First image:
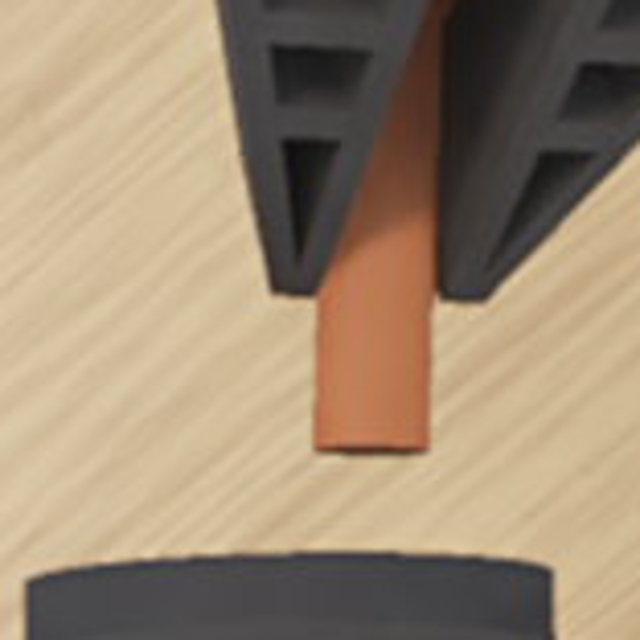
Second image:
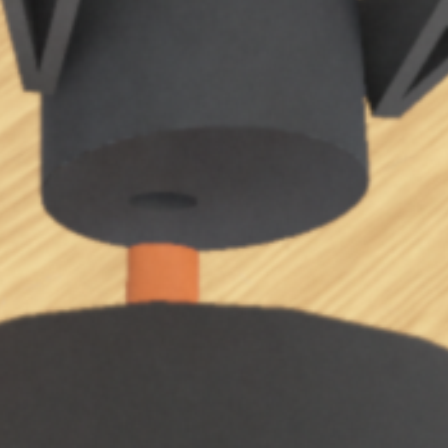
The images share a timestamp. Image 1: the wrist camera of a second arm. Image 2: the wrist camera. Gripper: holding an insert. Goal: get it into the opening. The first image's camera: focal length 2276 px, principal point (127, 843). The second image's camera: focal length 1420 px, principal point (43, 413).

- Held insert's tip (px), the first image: (370, 451)
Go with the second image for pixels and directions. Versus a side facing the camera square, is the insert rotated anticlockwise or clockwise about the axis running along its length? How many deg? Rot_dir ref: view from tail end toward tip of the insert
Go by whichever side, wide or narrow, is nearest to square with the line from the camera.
Clockwise, 14 degrees
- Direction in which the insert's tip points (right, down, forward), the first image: [-0.03, 1.00, 0.02]
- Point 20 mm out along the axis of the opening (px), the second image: (169, 383)
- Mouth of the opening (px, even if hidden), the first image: (344, 580)
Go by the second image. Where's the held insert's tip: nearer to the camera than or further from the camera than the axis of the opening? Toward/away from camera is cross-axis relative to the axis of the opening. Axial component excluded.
Nearer
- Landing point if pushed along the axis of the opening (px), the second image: (160, 182)
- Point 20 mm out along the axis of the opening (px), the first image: (340, 275)
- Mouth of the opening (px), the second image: (163, 201)
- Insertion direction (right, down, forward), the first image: [0.01, 1.00, 0.02]
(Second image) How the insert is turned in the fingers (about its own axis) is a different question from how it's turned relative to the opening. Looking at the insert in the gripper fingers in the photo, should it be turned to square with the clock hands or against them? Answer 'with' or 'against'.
against
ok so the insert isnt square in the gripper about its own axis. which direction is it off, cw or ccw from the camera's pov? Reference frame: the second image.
cw
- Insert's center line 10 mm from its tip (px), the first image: (374, 293)
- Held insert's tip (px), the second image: (162, 252)
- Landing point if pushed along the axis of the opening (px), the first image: (372, 572)
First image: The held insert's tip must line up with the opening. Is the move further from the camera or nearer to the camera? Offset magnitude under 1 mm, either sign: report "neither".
Further
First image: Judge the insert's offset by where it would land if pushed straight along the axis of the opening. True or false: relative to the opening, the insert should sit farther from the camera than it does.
True
